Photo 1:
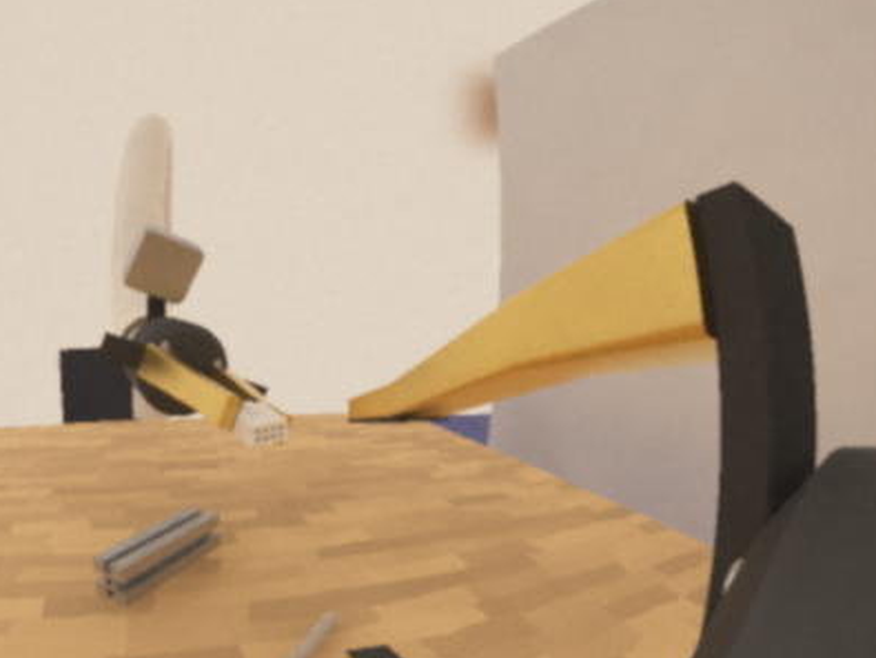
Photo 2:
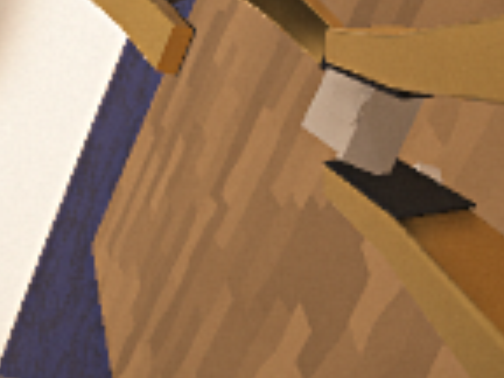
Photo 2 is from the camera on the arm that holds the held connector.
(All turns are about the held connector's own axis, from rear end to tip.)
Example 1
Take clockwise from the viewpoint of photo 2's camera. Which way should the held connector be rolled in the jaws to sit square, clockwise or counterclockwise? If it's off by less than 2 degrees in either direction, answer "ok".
Counterclockwise
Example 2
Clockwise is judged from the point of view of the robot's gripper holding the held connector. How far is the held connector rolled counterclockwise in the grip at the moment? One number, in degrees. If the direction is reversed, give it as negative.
-26.3
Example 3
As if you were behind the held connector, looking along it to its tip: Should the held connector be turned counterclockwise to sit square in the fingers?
Yes
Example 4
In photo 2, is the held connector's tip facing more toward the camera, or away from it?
Away
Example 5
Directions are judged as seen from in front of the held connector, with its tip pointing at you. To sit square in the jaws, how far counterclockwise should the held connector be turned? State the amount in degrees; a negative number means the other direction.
-26.3
